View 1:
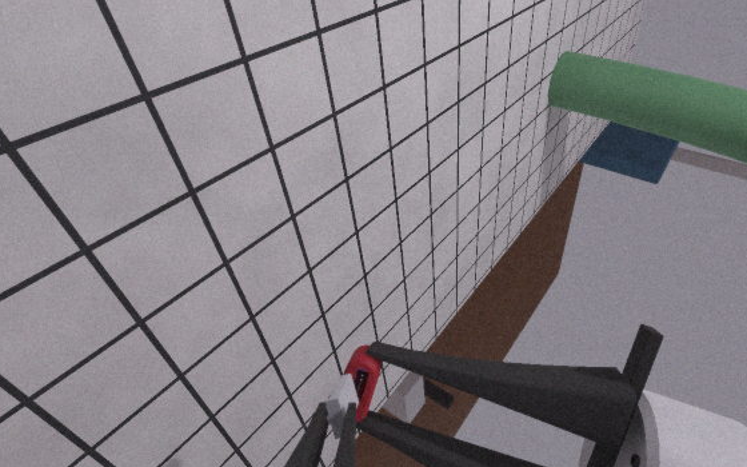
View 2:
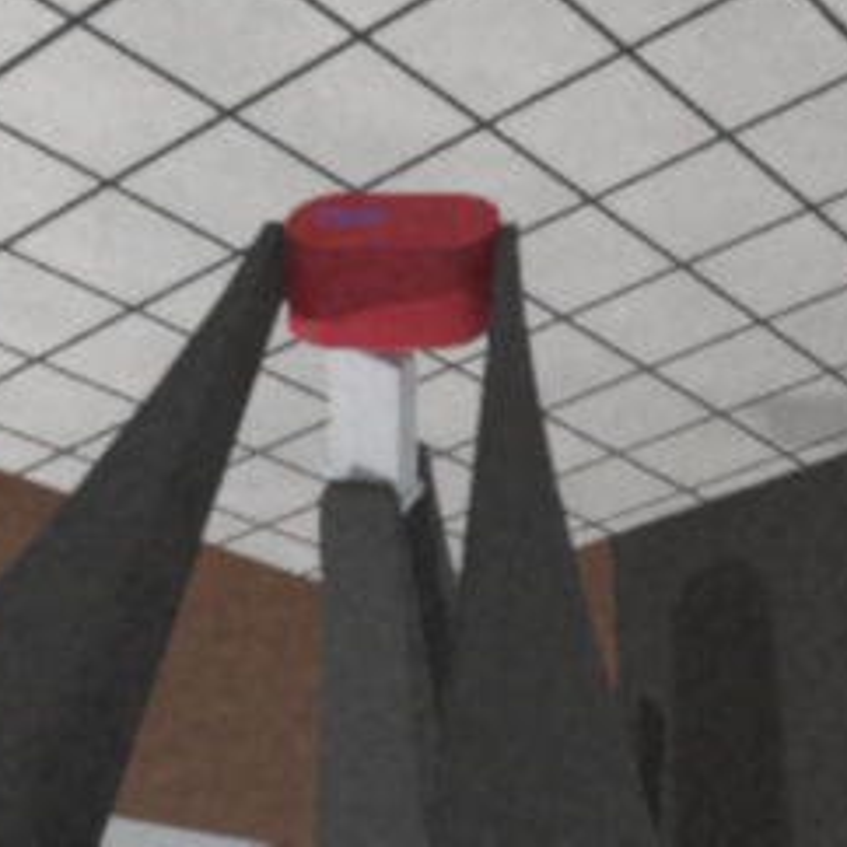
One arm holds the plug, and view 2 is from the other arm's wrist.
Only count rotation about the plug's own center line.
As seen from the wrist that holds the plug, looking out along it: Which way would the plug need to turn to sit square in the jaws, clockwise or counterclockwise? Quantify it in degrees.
15° clockwise

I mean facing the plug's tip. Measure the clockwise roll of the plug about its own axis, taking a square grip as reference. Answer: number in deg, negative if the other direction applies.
15

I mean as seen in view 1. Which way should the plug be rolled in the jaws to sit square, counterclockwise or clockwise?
Clockwise

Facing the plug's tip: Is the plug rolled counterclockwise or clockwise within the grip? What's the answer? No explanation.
Clockwise

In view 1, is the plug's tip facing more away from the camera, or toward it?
Away
